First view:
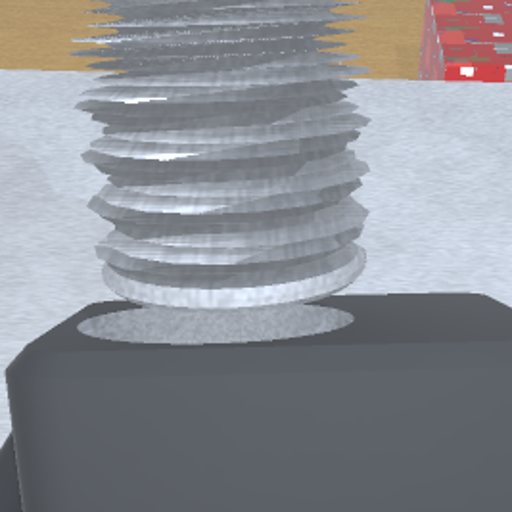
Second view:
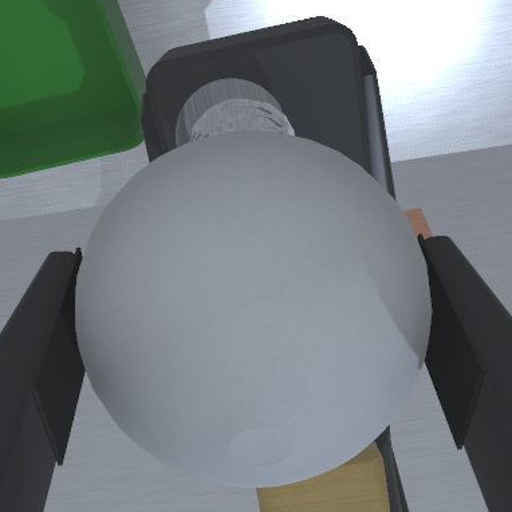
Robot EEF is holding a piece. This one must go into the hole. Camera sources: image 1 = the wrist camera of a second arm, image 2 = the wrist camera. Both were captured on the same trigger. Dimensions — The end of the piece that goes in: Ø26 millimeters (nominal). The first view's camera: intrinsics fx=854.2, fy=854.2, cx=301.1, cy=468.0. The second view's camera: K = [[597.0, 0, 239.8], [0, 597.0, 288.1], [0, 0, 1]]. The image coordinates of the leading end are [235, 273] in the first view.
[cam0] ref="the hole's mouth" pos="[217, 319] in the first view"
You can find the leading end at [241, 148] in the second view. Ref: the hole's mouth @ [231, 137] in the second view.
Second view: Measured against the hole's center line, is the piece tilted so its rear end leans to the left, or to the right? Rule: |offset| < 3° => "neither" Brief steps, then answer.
Leading end at [241, 148]
50 mm back along its center line: [250, 275]
If it were straight, that would be at [243, 228]
The difference has a component of 6.5 px to the right
At about 6.01 px/mm, that's 6.5 / 6.01 = 1.1 mm
Its rear end leans asin(1.1 / 50) = 1° that way, so its leading end points to the left
Answer: neither
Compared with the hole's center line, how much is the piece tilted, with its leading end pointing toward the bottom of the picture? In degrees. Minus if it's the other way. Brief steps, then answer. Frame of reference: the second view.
Leading end at [241, 148]
50 mm back along its center line: [250, 275]
If it were straight, that would be at [243, 228]
The difference has a component of 49.9 px toward the bottom of the picture
At about 5.49 px/mm, that's 49.9 / 5.49 = 9.1 mm
Its rear end leans asin(9.1 / 50) = 10° that way, so its leading end points toward the top of the picture
Answer: -10
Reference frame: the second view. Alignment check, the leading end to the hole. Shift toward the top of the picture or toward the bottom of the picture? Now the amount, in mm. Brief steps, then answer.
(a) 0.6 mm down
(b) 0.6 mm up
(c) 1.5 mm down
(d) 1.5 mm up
Leading end at [241, 148], hole at [231, 137]
Gap along the axis ≈ 4.7 mm
Pushed straight in, it lands at [241, 143]
Its miss has a component of 6.0 px toward the bottom of the picture
Scale that way ≈ 4.12 px/mm
Offset = 6.0 / 4.12 = 1.5 mm
Answer: d
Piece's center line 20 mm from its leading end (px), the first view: [220, 42]
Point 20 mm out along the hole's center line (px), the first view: [206, 103]
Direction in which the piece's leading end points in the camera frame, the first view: [0.03, 0.88, 0.48]
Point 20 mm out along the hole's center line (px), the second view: [231, 160]
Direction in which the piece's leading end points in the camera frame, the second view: [-0.03, -0.62, 0.79]
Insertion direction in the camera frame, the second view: [0.00, -0.47, 0.88]
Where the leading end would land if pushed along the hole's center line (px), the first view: [237, 322]
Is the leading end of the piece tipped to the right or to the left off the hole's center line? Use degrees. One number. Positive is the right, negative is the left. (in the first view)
1
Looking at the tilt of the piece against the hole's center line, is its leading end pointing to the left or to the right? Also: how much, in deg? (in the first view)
Right, 1°
